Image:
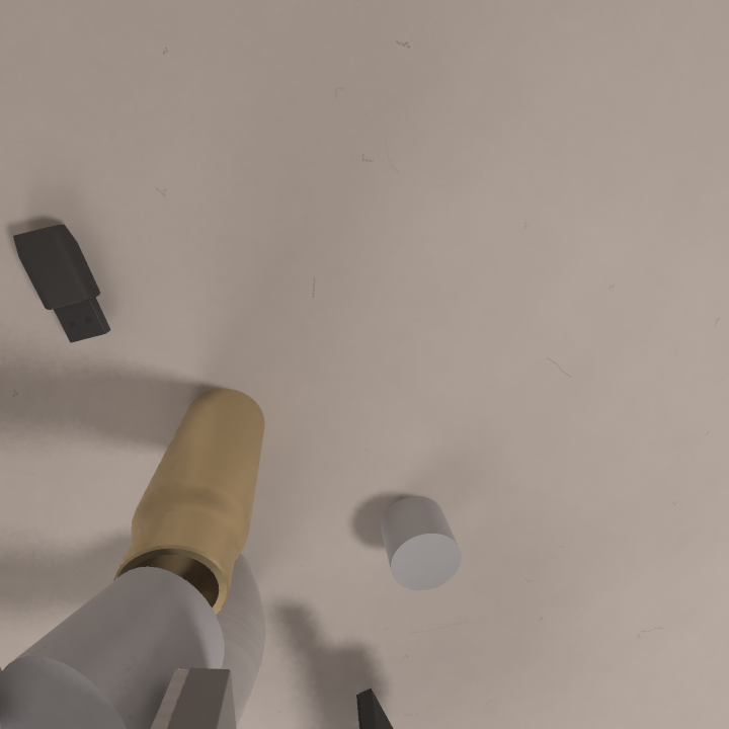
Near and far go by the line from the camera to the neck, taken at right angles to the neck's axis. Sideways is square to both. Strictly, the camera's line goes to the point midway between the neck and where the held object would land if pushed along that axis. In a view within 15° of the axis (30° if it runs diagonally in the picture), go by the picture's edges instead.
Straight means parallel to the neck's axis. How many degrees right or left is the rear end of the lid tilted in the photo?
26° left.
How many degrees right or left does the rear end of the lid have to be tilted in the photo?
26° right.
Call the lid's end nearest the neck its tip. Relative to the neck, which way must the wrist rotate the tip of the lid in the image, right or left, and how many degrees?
Left, 26 degrees
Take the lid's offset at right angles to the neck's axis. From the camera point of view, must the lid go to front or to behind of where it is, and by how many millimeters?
To front, 2.5 mm
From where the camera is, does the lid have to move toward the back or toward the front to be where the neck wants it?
front
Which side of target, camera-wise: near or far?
Far.
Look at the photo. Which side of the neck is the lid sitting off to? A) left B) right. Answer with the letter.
B
